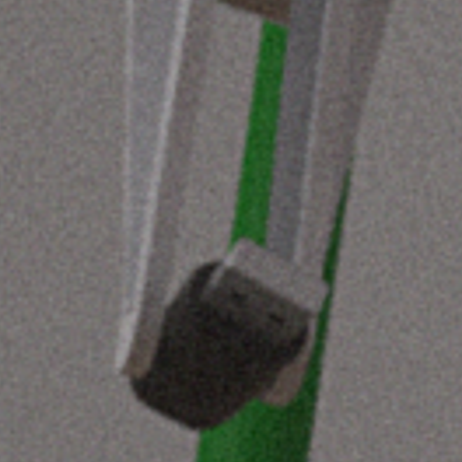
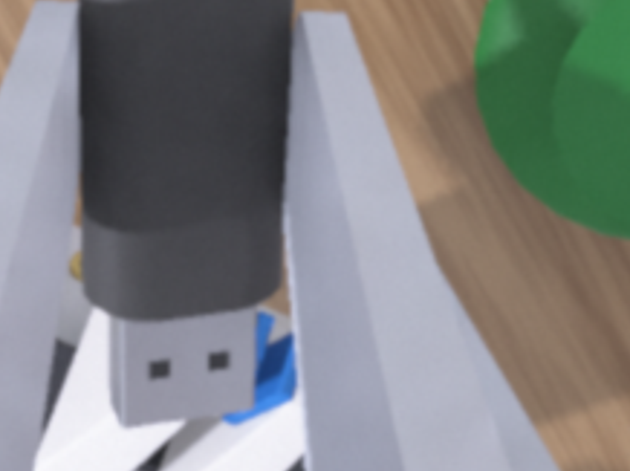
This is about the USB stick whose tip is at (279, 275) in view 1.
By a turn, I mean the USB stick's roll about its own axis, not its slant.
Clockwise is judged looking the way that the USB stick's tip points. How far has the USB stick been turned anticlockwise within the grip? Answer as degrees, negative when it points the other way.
17.5
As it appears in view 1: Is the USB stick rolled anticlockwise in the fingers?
No
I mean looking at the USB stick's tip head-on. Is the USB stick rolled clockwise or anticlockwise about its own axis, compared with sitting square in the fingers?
Clockwise
